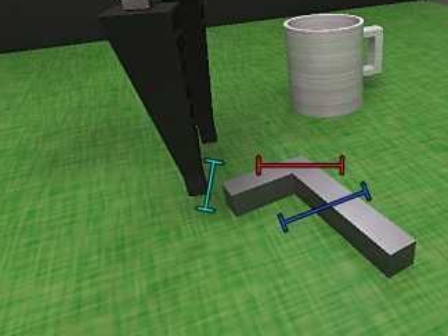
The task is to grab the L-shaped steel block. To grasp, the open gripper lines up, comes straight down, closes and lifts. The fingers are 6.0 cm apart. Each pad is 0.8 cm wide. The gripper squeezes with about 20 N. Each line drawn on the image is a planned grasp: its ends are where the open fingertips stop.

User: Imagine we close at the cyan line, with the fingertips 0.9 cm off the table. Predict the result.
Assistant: The fingers miss it, and close on air.
